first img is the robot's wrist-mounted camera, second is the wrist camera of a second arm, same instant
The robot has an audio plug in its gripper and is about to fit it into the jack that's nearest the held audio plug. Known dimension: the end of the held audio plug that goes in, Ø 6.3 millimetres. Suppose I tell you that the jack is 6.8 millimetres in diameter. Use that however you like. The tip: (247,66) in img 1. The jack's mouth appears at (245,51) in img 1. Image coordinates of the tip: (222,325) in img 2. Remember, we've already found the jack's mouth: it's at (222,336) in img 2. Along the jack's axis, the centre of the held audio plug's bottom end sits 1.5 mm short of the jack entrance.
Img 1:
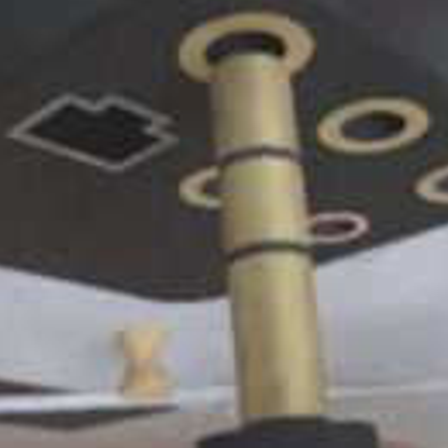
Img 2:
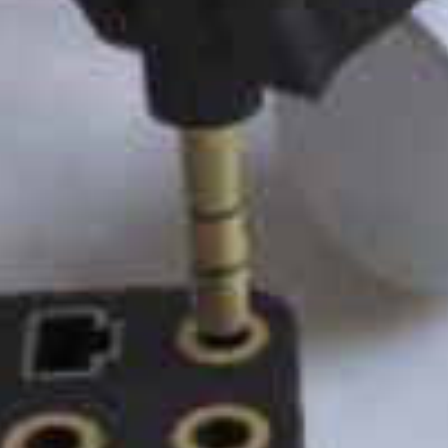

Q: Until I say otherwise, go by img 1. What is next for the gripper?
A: It's lined up and straight, so slide it straight in.
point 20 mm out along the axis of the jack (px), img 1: (270,281)
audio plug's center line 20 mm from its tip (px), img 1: (272,300)
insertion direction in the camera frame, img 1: [-0.07, -0.98, 0.17]
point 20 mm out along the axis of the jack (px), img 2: (210,192)
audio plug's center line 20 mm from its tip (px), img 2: (210,180)
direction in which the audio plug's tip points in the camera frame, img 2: [-0.01, 0.80, 0.60]
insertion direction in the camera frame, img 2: [-0.01, 0.80, 0.60]
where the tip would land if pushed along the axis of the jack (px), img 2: (223,335)
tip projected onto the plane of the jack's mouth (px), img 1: (245,51)
